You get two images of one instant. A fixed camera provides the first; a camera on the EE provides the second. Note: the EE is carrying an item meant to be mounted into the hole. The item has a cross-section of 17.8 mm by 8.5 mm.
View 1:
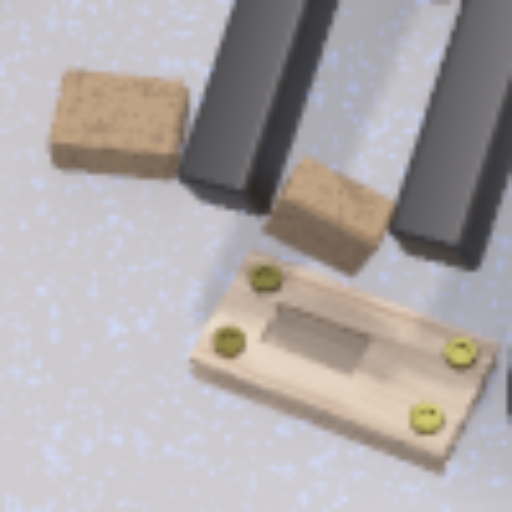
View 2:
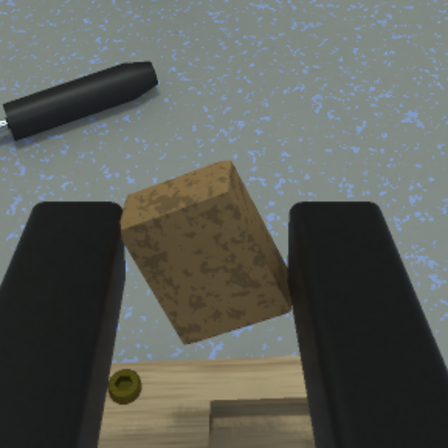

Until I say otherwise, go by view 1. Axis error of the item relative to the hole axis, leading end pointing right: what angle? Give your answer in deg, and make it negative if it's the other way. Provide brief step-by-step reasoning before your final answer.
Leading end at [316, 235]
20 mm back along its center line: [337, 206]
If it were straight, that would be at [315, 165]
The difference has a component of 22.1 px right
At about 6.02 px/mm, that's 22.1 / 6.02 = 3.7 mm
Its upper end leans asin(3.7 / 20) = 11° that way, so its leading end points left
So: -11

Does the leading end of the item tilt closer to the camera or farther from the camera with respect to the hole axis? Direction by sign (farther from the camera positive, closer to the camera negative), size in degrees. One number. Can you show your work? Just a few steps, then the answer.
Leading end at [316, 235]
20 mm back along its center line: [337, 206]
If it were straight, that would be at [315, 165]
The difference has a component of 34.9 px closer to the camera
At about 4.89 px/mm, that's 34.9 / 4.89 = 7.1 mm
Its upper end leans asin(7.1 / 20) = 21° that way, so its leading end points farther from the camera
So: 21

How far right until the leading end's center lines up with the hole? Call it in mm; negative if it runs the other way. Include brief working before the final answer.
Leading end at [316, 235], hole at [315, 338]
Gap along the axis ≈ 32.5 mm
Pushed straight in, it lands at [317, 338]
Its miss has a component of 1.5 px right
Scale that way ≈ 5.51 px/mm
Offset = 1.5 / 5.51 = 0.3 mm
So: -0.3

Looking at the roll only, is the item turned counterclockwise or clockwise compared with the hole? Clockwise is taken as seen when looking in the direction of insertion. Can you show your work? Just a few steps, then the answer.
Across its leading end, its midline runs from [274, 214] to [357, 255]
Matched to the hole, that would run from [275, 212] to [356, 257]
So it's rolled about 2° counterclockwise
So: Counterclockwise
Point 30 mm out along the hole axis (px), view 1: [314, 244]
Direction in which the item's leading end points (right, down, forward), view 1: [-0.19, 0.18, 0.97]
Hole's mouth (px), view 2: [261, 423]
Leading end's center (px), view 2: [240, 313]
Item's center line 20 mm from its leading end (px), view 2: [184, 213]
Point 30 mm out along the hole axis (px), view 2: [243, 322]
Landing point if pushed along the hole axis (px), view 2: [260, 424]

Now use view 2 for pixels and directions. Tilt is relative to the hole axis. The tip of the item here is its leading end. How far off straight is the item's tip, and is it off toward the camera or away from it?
18°, toward the camera

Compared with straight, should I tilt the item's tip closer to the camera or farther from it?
Farther from the camera.
